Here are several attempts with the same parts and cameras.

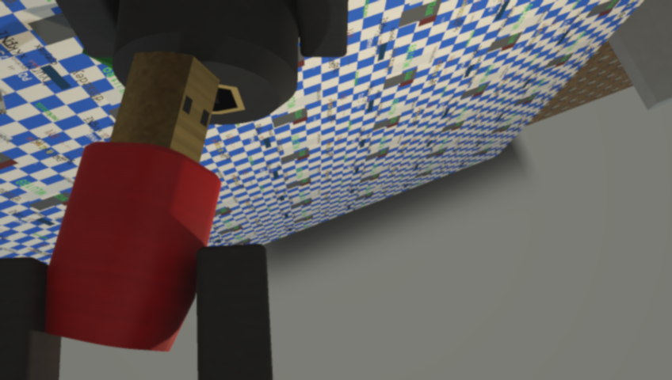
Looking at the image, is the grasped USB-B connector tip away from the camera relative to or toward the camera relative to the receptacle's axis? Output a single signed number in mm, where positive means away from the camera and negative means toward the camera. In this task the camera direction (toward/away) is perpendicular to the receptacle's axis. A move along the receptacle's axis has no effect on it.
-13

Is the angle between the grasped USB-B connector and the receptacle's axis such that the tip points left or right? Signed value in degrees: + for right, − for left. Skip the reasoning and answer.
9

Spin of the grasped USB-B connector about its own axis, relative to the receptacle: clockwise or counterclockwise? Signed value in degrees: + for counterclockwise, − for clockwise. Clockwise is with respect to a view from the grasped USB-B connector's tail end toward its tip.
20

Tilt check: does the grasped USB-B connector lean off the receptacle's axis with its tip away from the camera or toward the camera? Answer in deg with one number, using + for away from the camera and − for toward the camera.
-4

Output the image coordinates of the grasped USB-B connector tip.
(182, 67)

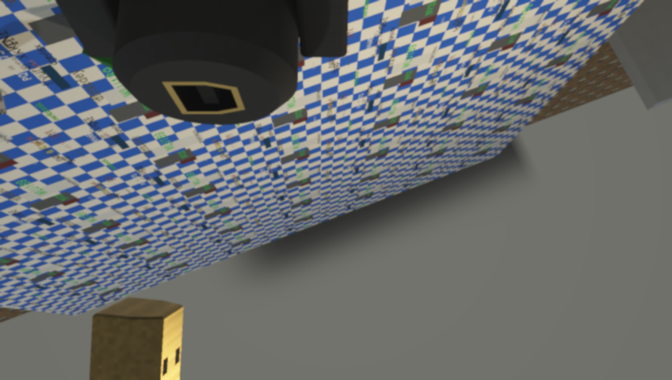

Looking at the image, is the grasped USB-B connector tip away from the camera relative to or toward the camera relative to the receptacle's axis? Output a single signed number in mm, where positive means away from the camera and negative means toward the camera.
-8

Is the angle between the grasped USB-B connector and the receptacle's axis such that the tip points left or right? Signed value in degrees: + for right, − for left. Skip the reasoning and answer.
-1

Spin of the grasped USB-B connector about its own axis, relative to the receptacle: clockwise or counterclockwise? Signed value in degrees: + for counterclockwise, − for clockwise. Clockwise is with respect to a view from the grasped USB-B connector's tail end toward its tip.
5

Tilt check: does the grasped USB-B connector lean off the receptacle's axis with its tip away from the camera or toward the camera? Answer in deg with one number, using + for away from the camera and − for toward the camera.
-19

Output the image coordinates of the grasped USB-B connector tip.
(142, 307)

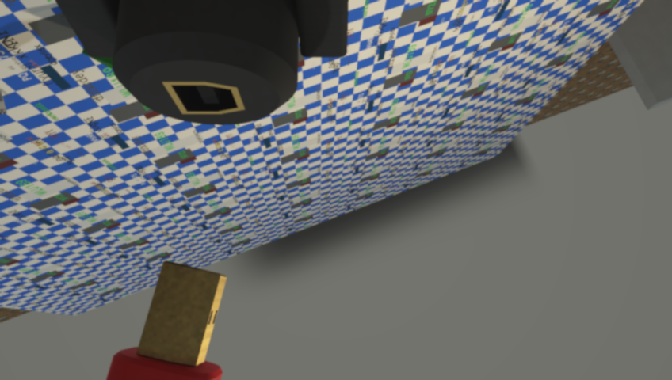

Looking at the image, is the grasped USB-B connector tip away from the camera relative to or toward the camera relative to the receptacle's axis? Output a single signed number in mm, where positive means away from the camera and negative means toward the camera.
2

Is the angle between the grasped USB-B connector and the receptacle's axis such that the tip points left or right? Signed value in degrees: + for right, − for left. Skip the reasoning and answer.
12

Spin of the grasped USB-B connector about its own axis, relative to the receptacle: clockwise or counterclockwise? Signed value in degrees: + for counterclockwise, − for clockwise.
-3

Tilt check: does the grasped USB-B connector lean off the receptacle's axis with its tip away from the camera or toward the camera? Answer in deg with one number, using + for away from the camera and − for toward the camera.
-7

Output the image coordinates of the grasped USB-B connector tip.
(197, 268)

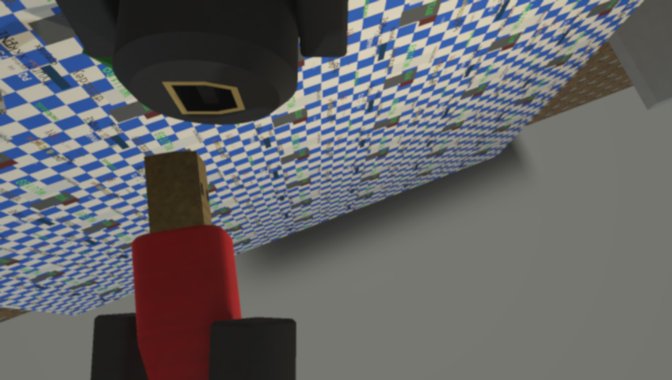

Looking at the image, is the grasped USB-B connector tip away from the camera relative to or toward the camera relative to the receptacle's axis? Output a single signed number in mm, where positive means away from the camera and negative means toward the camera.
8

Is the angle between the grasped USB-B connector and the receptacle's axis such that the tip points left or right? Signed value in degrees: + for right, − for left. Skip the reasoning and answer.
-9

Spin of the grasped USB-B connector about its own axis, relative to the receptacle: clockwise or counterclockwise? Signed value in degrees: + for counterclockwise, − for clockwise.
0

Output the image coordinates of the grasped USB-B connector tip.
(176, 160)

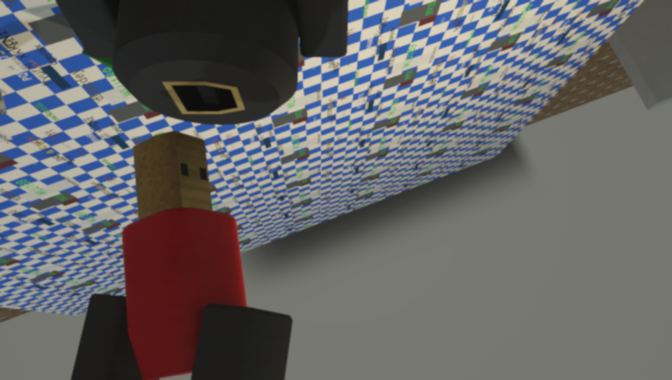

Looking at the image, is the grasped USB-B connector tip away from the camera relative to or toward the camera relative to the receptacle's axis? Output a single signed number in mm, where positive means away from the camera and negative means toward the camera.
4

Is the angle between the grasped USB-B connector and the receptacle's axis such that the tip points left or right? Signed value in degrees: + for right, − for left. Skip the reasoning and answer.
-9

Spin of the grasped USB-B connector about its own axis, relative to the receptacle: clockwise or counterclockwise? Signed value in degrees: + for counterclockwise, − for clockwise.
33

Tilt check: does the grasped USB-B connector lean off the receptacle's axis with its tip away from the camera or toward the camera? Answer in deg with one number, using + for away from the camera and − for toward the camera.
3

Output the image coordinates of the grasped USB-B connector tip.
(172, 142)
